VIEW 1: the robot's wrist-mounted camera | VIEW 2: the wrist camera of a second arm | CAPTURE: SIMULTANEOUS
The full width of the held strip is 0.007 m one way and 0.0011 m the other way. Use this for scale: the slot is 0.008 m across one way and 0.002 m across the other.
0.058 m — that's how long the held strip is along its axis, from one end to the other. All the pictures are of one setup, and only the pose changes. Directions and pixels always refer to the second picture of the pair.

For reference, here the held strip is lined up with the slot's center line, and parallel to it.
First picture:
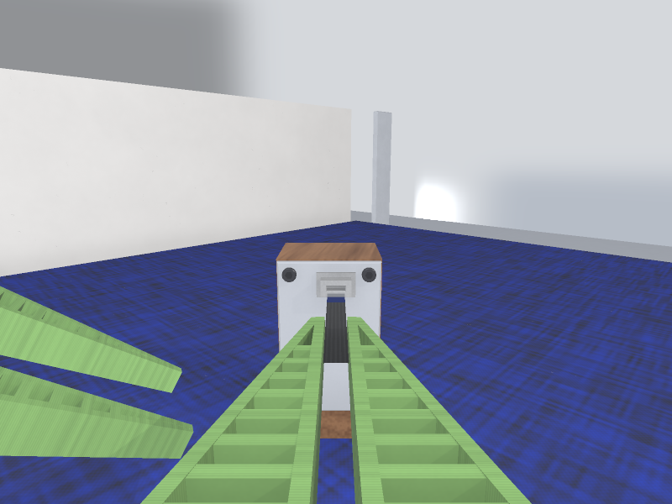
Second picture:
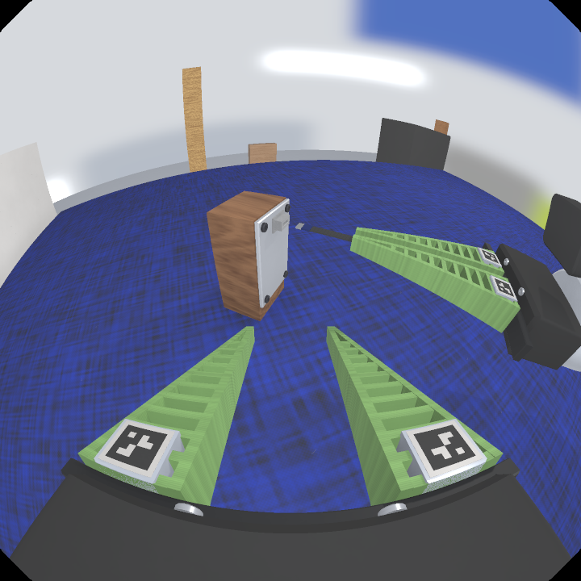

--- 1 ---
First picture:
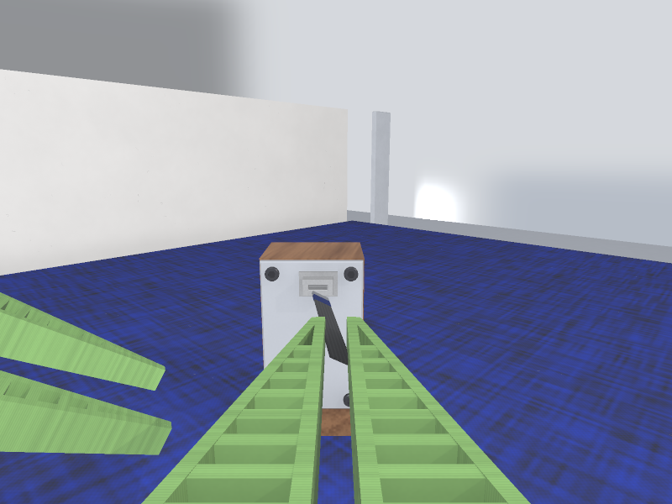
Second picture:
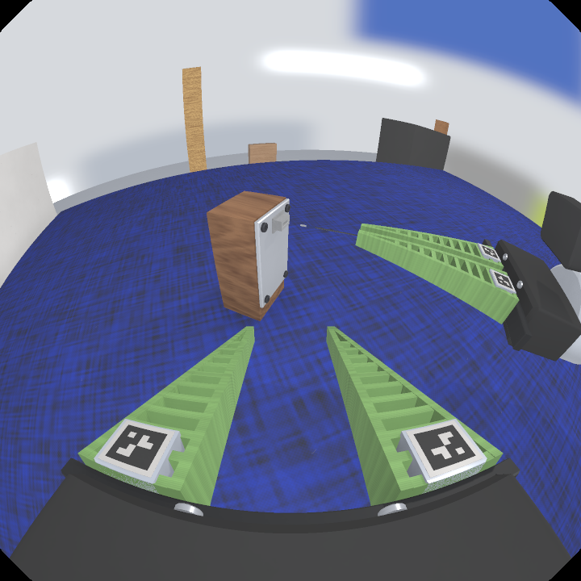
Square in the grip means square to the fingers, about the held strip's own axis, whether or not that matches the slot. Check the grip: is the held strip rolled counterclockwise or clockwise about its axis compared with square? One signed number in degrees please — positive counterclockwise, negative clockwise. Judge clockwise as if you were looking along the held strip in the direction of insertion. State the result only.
-28
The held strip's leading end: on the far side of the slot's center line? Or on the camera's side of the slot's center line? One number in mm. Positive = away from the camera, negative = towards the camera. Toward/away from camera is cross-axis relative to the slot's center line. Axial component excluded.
1
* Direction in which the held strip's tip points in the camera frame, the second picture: [-0.96, -0.21, 0.18]
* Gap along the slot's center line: 11 mm

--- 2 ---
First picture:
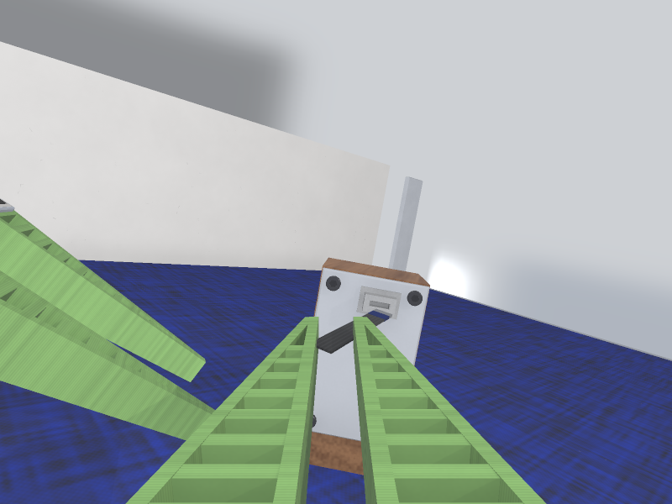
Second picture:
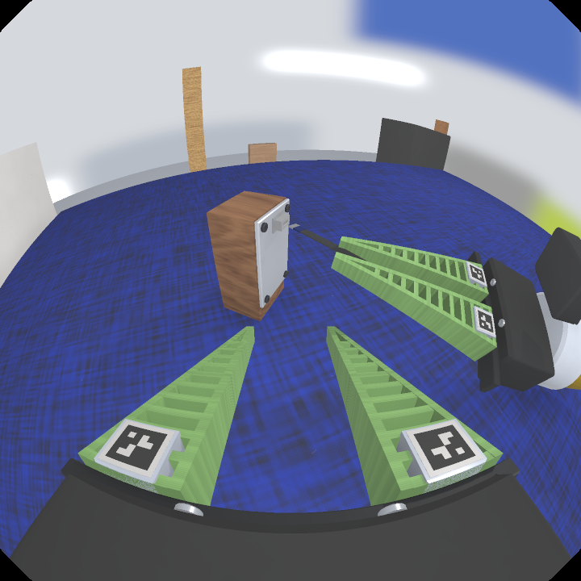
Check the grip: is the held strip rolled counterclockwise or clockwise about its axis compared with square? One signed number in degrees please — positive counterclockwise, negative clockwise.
-15
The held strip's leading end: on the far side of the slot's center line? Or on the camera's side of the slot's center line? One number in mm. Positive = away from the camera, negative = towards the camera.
3
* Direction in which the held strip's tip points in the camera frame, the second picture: [-0.71, -0.50, 0.49]
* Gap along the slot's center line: 4 mm
